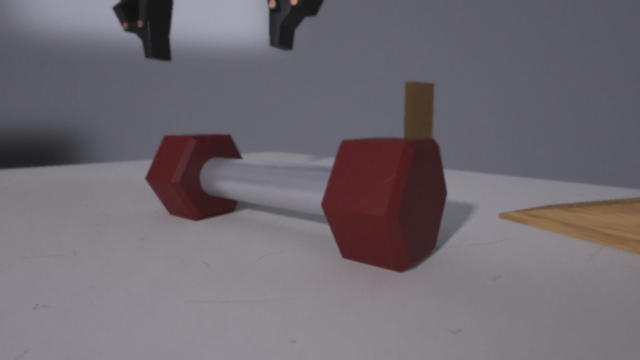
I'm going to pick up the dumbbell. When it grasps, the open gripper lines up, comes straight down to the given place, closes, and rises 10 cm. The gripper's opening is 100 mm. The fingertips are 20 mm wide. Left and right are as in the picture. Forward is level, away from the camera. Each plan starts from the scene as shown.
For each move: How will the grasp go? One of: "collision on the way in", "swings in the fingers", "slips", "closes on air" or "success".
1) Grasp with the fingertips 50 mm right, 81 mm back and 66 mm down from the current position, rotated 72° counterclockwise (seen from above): closes on air
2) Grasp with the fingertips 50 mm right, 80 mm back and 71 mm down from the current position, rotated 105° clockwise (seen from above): slips
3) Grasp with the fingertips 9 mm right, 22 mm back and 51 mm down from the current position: closes on air
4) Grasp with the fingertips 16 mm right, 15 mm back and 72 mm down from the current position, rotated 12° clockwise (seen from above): slips
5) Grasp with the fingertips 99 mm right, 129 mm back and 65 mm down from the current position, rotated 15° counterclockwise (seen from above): slips
